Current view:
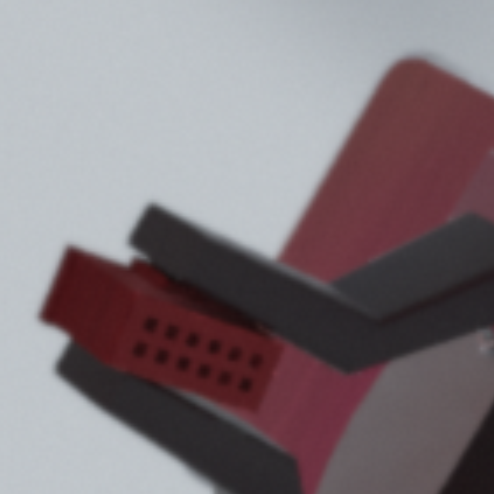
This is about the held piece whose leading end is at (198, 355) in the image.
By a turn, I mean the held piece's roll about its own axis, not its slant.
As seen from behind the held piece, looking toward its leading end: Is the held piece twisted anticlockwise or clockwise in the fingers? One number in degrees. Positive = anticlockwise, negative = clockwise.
-9

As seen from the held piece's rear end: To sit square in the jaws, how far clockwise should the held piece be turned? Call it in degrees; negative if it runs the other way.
-9

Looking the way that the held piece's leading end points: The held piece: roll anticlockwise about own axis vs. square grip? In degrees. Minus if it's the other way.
-9

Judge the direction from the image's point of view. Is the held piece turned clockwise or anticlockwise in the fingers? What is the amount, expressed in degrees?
anticlockwise, 9°
